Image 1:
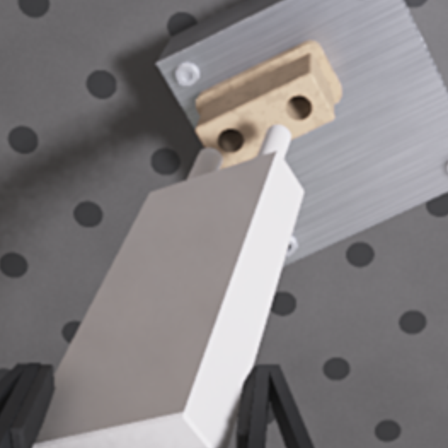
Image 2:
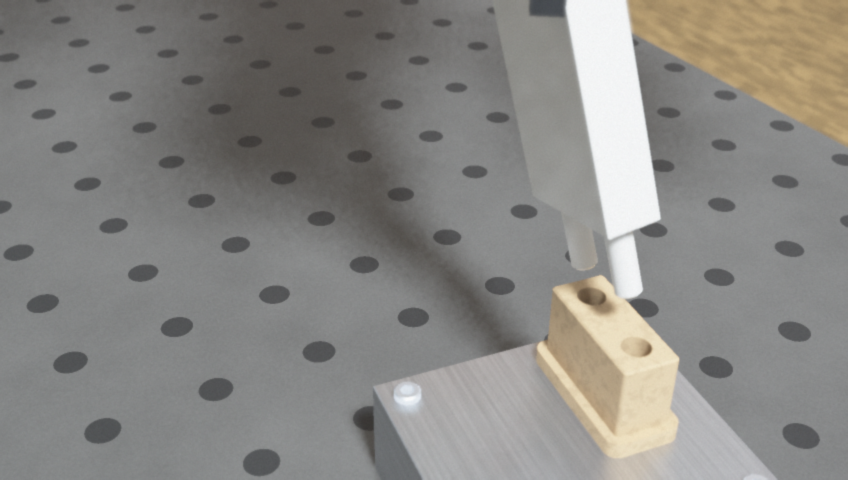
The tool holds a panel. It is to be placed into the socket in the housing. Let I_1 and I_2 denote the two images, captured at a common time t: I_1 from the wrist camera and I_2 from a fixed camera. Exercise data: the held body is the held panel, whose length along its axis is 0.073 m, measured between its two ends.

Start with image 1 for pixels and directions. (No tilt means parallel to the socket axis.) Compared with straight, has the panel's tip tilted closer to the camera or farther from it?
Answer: Closer to the camera.

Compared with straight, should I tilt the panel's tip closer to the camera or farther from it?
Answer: Farther from the camera.

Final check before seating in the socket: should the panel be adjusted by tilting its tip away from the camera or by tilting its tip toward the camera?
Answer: It should be adjusted by tilting its tip 16° away from the camera.

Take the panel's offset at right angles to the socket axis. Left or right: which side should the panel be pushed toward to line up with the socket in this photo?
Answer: right

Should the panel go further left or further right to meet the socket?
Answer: right

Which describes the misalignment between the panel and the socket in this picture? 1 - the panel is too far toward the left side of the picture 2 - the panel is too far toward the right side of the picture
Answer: 1

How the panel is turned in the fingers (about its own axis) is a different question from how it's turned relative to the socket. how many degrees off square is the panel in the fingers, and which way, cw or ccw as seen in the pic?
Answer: 29° ccw

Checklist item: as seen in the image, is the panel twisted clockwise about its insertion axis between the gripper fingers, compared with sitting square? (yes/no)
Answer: No

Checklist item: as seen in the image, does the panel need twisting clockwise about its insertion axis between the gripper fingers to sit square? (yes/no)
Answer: Yes

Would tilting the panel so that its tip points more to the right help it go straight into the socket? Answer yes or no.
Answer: no

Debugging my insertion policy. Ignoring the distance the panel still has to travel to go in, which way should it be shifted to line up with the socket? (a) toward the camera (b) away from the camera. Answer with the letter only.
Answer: a
